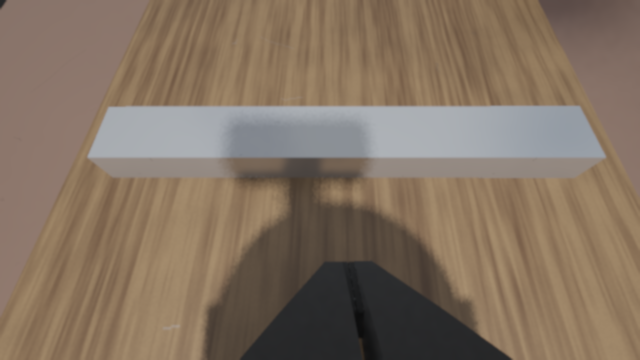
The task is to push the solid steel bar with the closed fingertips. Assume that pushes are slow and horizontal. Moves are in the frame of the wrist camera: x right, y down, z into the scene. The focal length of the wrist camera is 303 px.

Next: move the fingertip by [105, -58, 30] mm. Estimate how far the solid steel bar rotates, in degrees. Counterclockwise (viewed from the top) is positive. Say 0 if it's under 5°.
9
